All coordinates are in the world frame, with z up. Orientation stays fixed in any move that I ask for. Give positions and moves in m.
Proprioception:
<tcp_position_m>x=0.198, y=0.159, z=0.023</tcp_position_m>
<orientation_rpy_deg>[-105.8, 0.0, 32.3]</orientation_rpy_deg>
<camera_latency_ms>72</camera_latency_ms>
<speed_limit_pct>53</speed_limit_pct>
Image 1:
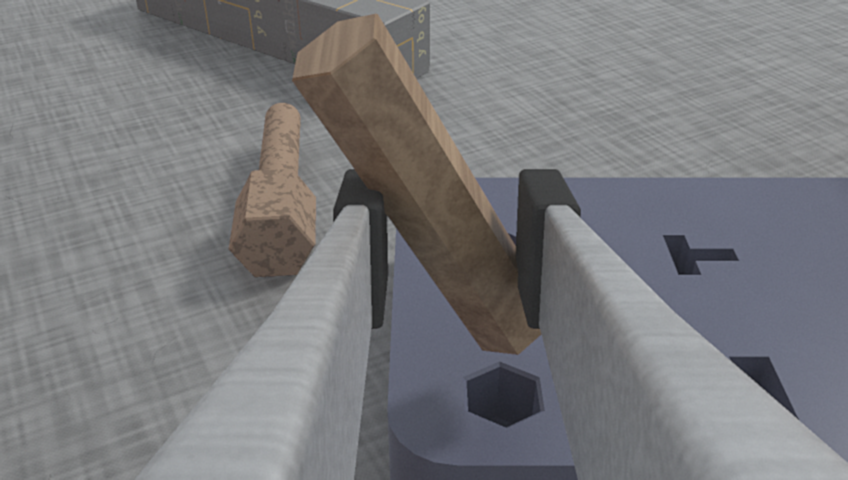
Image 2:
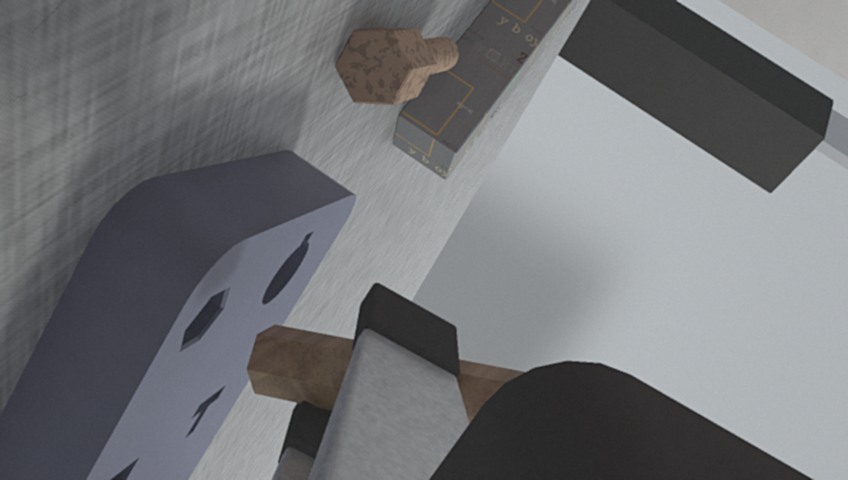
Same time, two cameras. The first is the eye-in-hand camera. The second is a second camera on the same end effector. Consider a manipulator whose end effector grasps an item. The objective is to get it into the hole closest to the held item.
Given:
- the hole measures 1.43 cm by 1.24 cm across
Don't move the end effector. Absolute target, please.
x=0.198, y=0.159, z=0.023
